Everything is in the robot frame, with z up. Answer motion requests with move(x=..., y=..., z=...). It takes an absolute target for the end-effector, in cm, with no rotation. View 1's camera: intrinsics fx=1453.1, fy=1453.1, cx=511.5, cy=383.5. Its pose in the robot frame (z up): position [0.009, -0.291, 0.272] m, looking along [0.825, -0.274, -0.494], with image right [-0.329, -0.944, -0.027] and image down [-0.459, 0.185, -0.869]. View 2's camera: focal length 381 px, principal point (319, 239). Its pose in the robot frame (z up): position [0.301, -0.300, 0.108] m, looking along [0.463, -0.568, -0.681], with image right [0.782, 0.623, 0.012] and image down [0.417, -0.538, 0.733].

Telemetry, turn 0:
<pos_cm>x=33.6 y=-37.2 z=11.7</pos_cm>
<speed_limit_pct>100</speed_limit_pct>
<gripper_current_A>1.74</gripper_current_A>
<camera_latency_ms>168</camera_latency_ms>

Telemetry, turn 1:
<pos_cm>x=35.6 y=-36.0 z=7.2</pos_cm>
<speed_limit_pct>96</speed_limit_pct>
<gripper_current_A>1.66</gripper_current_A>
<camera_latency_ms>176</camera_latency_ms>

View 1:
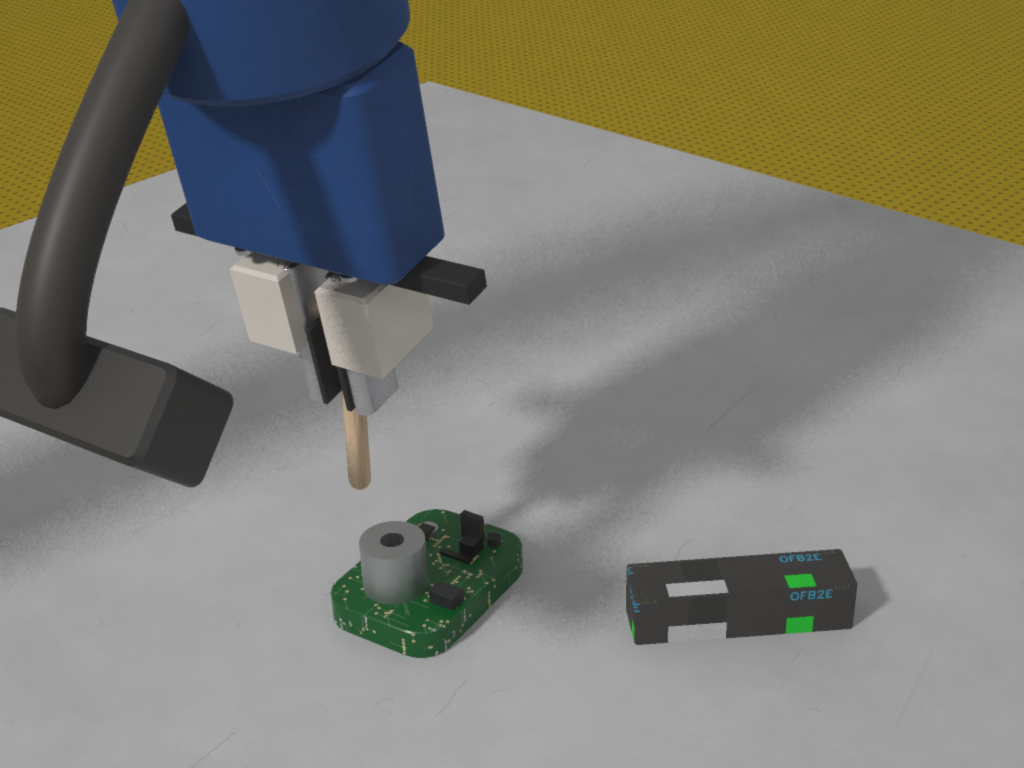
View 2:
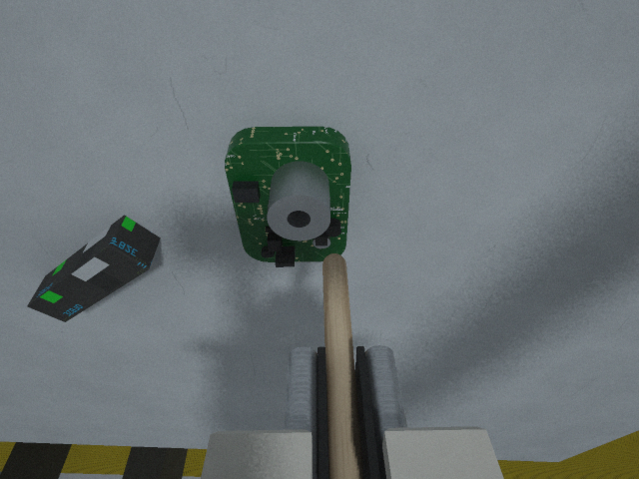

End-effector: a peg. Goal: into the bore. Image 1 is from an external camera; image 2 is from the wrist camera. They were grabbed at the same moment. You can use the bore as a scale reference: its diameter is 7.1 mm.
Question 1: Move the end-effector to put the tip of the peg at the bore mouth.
move(x=34.8, y=-36.6, z=5.7)
